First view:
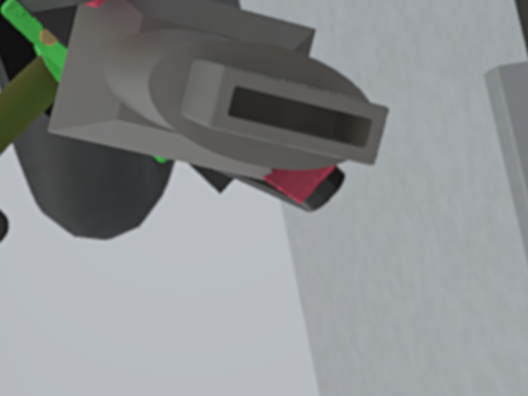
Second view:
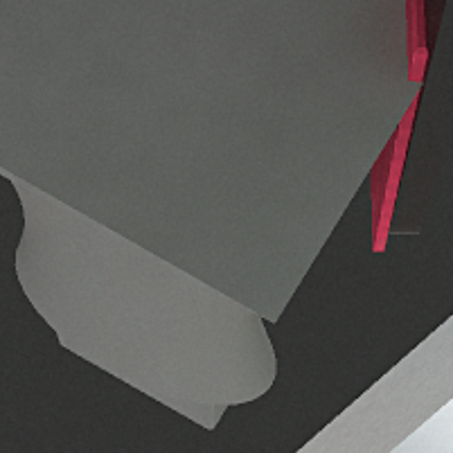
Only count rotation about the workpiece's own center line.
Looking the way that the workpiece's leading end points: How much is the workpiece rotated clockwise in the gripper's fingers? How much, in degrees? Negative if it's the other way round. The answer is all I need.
30
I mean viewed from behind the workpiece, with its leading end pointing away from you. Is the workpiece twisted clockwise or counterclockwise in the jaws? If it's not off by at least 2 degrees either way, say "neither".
clockwise
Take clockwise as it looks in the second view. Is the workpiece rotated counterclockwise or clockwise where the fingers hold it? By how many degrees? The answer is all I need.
clockwise, 30 degrees
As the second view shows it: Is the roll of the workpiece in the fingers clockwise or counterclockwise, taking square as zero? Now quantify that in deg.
clockwise, 30 degrees
